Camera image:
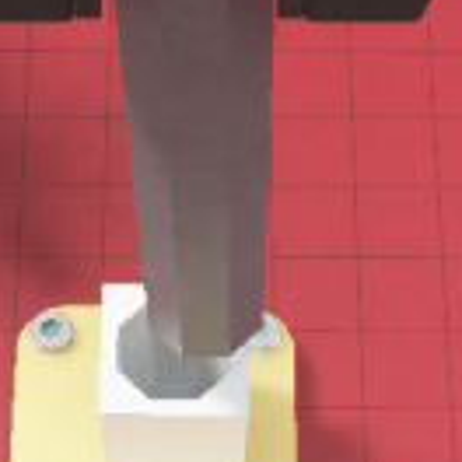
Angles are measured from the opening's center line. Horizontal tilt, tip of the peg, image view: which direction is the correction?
Left
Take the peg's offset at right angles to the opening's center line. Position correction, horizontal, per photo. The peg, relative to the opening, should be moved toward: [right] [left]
Left
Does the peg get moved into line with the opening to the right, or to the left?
left
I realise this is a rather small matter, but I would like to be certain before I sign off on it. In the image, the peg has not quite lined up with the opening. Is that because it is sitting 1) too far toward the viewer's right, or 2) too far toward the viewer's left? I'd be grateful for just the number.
1
